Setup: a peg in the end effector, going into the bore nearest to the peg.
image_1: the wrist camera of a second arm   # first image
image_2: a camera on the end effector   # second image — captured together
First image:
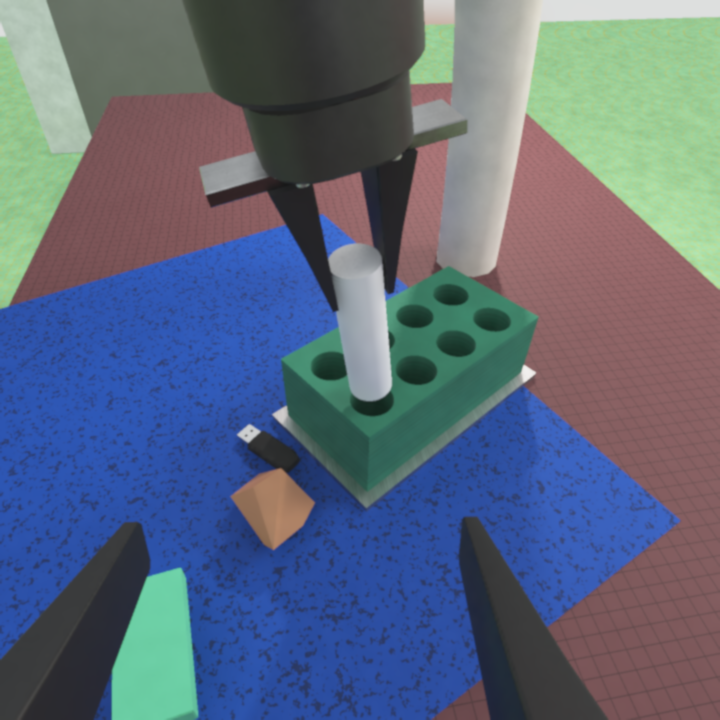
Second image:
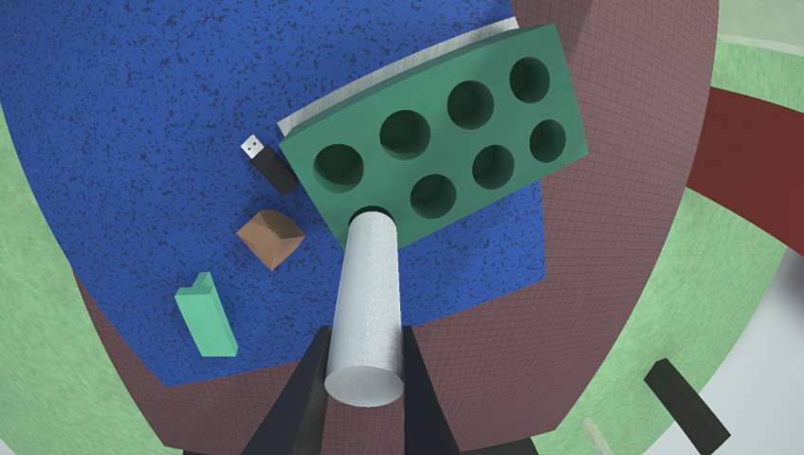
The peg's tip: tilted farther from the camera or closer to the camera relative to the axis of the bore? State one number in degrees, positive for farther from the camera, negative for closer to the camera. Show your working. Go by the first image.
Tip at (370, 383)
50 mm back along its center line: (362, 324)
If it were straight, that would be at (373, 317)
The difference has a component of 7.3 px closer to the camera
At about 1.24 px/mm, that's 7.3 / 1.24 = 5.9 mm
Its tail end leans asin(5.9 / 50) = 7° that way, so its tip points farther from the camera
=> +7

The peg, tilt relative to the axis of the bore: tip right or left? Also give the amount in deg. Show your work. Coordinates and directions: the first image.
Tip at (370, 383)
50 mm back along its center line: (362, 324)
If it were straight, that would be at (373, 317)
The difference has a component of 9.7 px left
At about 1.94 px/mm, that's 9.7 / 1.94 = 5.0 mm
Its tail end leans asin(5.0 / 50) = 6° that way, so its tip points right
=> Right, 6 deg

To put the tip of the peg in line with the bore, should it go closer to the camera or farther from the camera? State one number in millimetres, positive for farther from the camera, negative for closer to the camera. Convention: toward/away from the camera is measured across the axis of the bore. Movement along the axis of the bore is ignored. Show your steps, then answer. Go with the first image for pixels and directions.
The first image: tip at (370, 383), bore at (371, 399)
The second image: tip at (372, 232), bore at (371, 227)
Let g be the gap along the axis, d the offset away from the first image's camera, and s the offset to the right in the first image
s ≈ -1.1 mm
In the first image it looks 9.0 mm out along the axis: 0.67 g + 0.74 d = 9.0
In the second image it looks 2.6 mm out along the axis: 0.45 g - 0.79 d + 0.42 s = 2.6
Solving: g = 10.9 mm, d = 2.3 mm
=> -2.3
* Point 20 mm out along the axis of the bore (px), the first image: (372, 375)
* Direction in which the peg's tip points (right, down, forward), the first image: [0.09, 0.64, 0.77]
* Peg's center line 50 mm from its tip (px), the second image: (368, 298)
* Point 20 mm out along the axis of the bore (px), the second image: (375, 245)
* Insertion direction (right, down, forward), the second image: [-0.17, -0.43, 0.88]
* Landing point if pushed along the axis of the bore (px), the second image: (370, 223)
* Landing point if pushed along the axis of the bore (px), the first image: (370, 396)
